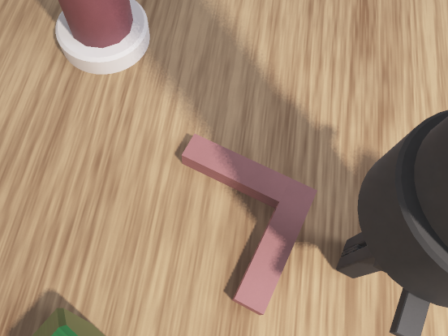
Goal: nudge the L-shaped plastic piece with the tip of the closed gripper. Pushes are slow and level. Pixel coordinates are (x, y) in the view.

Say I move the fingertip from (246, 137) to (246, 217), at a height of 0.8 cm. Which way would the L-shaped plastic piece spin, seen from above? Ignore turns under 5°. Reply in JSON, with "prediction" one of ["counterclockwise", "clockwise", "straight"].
{"prediction": "counterclockwise"}
